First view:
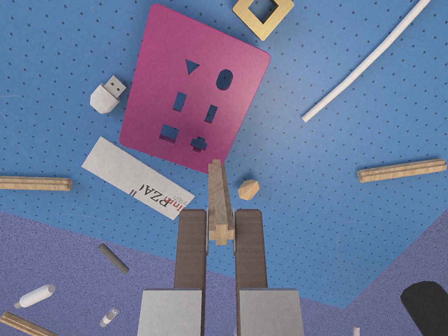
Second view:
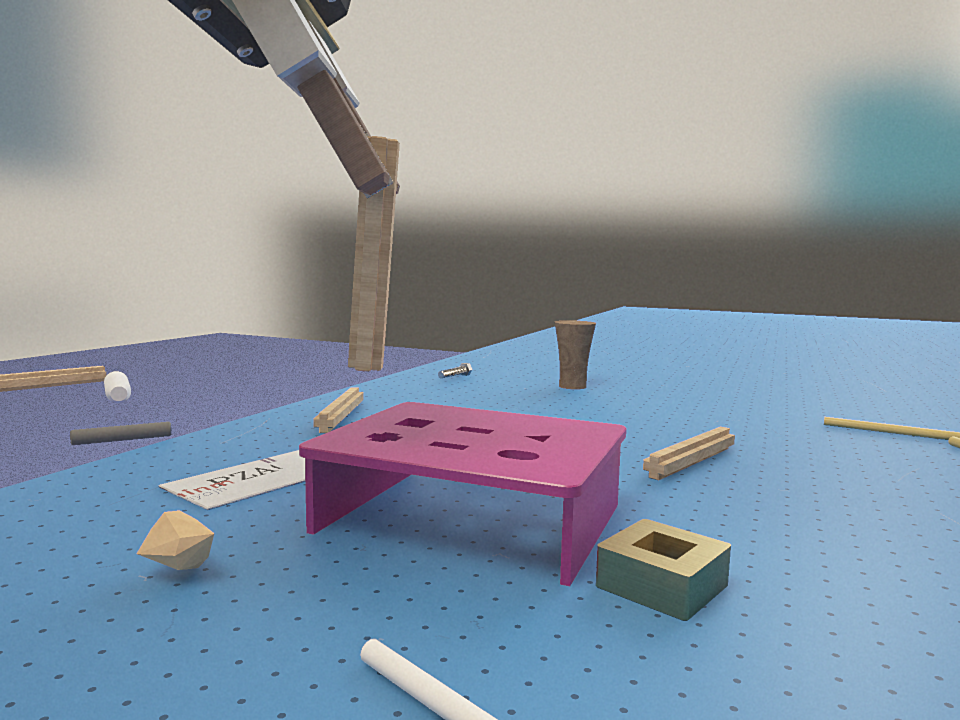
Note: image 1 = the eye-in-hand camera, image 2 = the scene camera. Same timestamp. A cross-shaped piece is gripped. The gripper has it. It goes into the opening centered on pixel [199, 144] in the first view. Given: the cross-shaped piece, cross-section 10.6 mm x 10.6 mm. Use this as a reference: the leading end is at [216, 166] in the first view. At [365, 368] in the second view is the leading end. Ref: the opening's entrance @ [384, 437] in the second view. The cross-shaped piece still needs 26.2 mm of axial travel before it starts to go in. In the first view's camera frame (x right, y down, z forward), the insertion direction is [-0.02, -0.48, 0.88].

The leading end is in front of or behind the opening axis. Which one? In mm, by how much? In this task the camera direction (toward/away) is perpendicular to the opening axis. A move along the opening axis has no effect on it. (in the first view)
behind, 3.2 mm

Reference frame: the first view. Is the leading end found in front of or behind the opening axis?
behind

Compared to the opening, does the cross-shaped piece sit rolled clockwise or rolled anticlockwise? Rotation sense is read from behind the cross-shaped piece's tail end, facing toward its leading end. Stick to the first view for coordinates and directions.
anticlockwise

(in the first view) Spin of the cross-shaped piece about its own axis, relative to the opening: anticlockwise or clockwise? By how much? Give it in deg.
anticlockwise, 22°

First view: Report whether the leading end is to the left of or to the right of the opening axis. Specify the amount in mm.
right, 12.9 mm

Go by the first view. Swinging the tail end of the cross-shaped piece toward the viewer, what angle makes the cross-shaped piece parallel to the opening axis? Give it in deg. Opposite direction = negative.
-5
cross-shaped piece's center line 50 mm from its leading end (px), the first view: [219, 207]
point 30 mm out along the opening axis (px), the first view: [196, 163]
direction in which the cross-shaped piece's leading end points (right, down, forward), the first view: [-0.05, -0.41, 0.91]
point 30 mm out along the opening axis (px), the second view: [384, 351]
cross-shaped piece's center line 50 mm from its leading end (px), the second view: [376, 210]
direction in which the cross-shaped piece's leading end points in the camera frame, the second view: [-0.10, 0.98, 0.18]
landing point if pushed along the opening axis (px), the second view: [366, 446]
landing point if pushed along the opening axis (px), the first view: [216, 149]

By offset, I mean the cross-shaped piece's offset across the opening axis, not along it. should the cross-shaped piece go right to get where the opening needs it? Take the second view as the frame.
yes

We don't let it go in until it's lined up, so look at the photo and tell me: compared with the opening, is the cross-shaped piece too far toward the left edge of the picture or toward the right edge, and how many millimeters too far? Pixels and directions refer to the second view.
Toward the left edge, 6.2 mm
